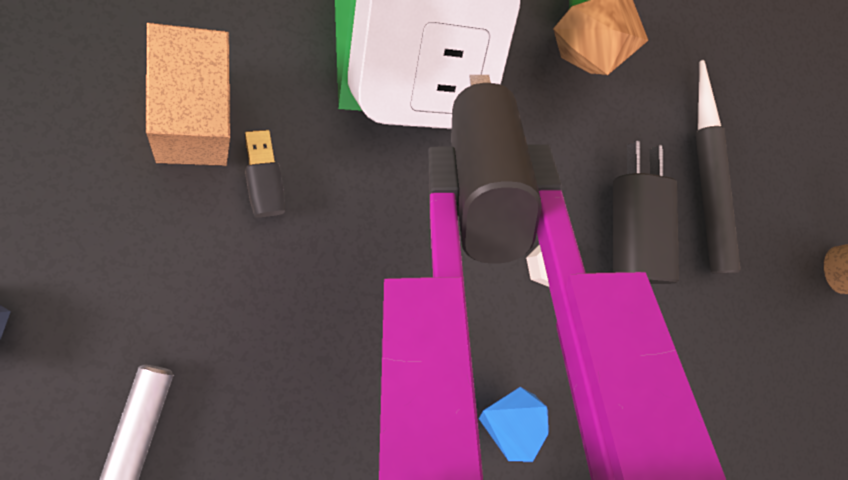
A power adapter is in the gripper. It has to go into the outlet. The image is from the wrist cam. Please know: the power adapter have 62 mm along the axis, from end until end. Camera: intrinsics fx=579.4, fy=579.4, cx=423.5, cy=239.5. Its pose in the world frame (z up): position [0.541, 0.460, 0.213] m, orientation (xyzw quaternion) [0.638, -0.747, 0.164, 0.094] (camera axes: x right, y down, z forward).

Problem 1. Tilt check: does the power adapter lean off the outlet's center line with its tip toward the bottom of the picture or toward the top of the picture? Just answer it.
Up

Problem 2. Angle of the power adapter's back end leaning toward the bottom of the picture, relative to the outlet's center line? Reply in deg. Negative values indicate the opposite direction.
13

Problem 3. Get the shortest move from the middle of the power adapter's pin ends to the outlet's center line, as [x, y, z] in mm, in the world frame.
[-0.1, 0.3, -0.1]

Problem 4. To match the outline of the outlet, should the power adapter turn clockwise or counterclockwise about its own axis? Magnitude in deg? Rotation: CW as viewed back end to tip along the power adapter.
Clockwise, 13°

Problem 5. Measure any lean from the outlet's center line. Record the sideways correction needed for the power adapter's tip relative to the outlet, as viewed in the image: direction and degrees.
Left, 16°

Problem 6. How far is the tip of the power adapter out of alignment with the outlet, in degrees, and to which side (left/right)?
16 degrees, right

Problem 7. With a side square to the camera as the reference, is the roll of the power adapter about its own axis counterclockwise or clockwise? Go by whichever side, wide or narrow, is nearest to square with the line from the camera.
Clockwise
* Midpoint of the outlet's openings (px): [450, 71]
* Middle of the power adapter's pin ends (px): [477, 93]
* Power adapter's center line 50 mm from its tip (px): [495, 196]
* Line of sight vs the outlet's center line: 26°
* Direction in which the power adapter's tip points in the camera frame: [-0.03, -0.72, 0.70]
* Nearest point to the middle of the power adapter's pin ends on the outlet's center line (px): [476, 94]
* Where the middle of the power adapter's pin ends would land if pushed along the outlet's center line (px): [450, 70]
